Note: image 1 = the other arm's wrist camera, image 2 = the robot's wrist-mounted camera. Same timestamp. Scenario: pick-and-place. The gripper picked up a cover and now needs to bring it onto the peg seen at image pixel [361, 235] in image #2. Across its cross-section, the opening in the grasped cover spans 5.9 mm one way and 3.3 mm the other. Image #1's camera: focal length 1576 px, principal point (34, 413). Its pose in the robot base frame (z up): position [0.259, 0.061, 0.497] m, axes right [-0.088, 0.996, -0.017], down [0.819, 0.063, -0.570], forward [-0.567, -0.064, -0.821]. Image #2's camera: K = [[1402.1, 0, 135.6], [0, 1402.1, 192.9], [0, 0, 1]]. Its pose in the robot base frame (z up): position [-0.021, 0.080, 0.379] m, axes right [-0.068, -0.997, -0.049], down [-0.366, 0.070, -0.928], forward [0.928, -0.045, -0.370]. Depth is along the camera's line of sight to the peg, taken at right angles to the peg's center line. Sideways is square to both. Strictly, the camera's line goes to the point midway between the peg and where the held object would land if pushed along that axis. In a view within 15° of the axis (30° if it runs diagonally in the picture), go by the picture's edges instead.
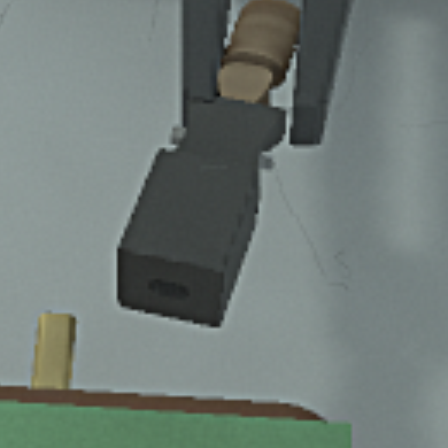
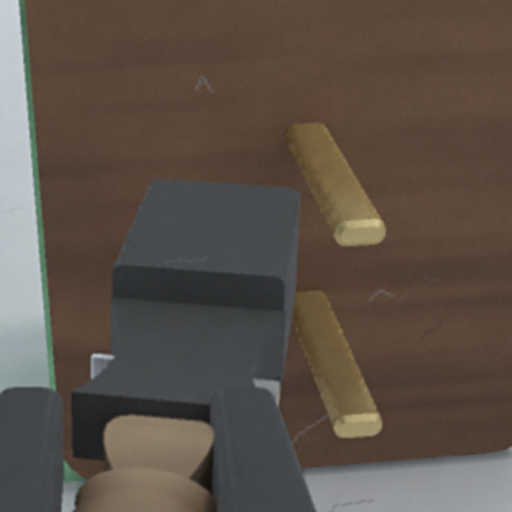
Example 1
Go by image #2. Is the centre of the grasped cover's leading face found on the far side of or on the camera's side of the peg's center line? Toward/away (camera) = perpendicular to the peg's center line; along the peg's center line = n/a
camera's side
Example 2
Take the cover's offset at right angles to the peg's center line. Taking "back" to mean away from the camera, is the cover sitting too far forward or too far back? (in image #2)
too far forward
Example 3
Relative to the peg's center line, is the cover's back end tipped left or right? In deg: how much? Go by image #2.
left, 13 deg
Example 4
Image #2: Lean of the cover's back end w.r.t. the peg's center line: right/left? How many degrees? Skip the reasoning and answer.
left, 13 deg
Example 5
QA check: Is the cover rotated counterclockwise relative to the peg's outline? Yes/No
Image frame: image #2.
No
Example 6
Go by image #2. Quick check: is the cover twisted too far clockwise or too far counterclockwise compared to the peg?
clockwise
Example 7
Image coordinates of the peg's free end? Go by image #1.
(57, 316)
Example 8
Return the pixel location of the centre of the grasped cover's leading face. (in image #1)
(169, 289)
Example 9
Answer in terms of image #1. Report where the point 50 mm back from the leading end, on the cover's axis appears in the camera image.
(254, 64)
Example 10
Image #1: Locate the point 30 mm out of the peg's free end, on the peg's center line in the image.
(73, 165)
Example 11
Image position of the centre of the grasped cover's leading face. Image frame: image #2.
(222, 239)
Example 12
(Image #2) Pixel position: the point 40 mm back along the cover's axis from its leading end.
(165, 448)
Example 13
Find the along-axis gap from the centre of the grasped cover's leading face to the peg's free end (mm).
4.2 mm
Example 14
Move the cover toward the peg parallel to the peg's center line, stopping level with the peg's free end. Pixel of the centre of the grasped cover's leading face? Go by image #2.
(218, 224)
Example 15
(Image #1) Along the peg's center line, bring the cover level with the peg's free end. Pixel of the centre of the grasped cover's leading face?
(167, 312)
